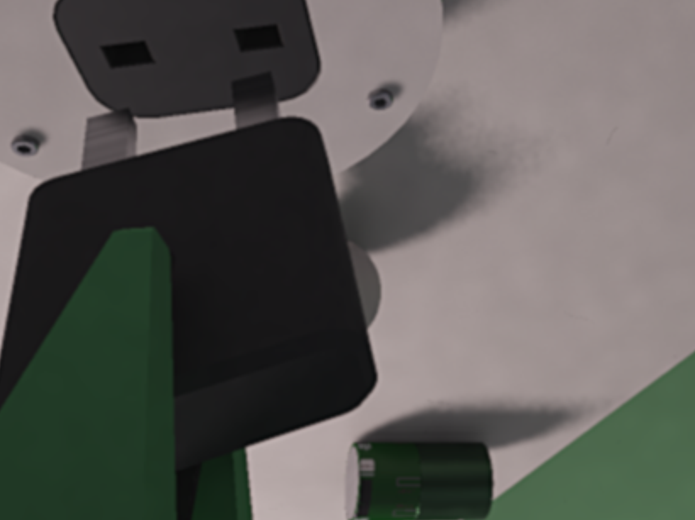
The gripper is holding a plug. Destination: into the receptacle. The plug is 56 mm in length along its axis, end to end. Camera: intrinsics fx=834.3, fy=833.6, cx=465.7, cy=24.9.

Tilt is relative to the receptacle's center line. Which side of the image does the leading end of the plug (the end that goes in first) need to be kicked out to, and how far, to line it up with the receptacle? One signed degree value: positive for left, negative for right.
-6.6°
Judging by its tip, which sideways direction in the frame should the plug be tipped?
Right
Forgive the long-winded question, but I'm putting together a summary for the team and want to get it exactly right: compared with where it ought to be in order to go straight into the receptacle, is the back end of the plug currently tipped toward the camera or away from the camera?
Toward
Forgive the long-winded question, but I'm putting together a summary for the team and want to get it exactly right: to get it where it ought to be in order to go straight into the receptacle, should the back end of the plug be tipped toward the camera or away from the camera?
Away
